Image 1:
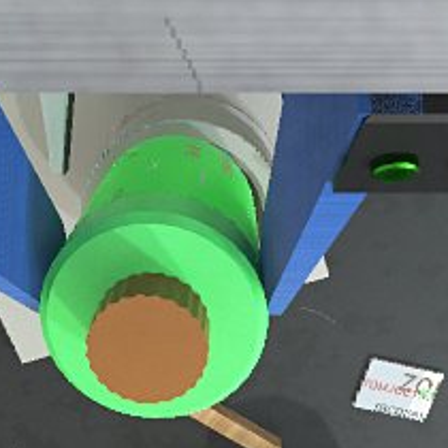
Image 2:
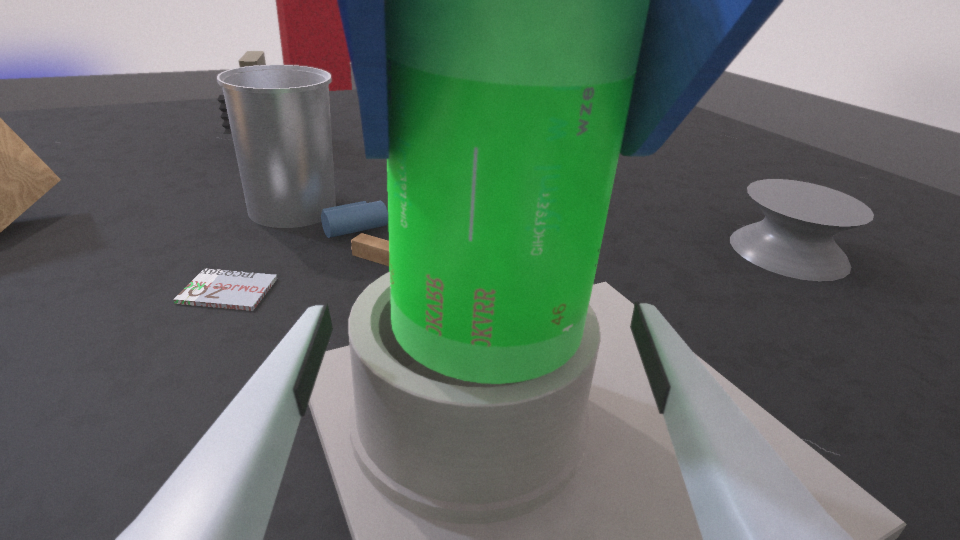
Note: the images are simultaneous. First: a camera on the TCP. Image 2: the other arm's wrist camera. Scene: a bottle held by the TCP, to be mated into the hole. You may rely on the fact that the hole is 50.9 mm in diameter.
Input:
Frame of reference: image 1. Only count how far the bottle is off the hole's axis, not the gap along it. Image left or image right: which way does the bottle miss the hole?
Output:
Image left
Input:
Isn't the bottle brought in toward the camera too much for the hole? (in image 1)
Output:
Yes
